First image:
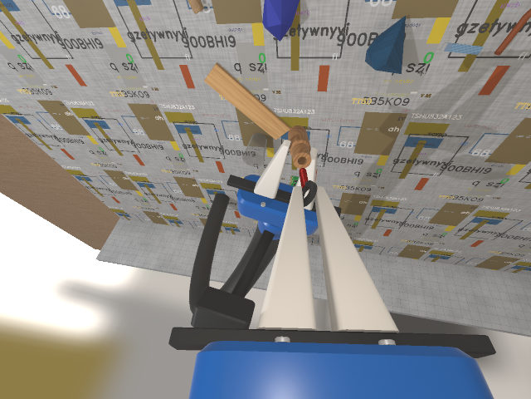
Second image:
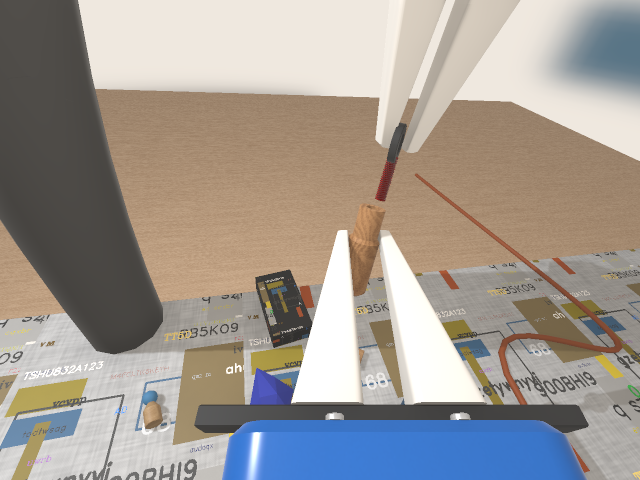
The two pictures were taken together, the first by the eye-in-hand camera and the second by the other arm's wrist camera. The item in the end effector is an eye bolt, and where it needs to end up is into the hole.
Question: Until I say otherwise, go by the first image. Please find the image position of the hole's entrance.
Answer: (302,160)

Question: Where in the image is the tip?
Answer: (302,170)

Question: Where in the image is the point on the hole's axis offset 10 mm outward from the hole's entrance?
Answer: (303,168)

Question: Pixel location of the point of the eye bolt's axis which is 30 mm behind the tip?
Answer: (307,199)

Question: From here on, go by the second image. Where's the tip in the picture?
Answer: (380,199)

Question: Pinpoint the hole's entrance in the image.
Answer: (372,207)

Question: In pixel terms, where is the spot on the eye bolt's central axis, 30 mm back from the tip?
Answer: (401,129)

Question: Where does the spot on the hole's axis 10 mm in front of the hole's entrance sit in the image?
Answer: (378,186)

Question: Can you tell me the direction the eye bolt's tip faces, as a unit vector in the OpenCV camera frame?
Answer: [-0.21, 0.90, 0.39]

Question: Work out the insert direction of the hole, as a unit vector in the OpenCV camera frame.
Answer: [-0.19, 0.91, 0.36]

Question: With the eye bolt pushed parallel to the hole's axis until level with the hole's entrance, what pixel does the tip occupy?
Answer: (376,210)

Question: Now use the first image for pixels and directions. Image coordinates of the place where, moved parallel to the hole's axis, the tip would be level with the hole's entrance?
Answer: (301,166)

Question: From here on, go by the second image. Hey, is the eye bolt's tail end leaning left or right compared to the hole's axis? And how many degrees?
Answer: Right, 1°

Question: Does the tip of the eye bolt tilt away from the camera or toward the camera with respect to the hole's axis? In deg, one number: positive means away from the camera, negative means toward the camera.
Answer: 2

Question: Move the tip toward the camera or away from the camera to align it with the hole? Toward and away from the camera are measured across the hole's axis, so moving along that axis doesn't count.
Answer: Away

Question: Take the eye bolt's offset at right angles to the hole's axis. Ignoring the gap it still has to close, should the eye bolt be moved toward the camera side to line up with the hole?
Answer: No
